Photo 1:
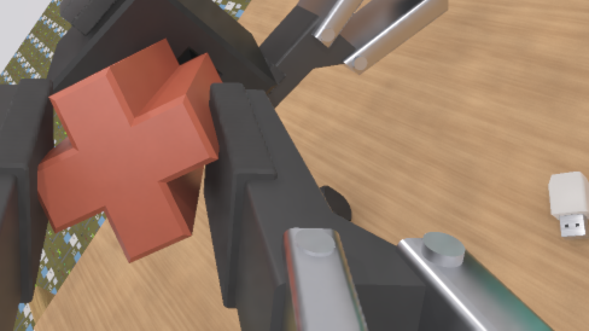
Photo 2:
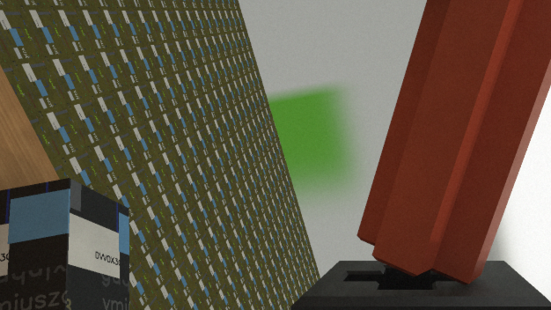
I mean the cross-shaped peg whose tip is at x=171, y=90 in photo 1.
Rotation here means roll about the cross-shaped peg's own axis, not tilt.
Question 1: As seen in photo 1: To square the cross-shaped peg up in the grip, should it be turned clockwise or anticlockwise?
Clockwise
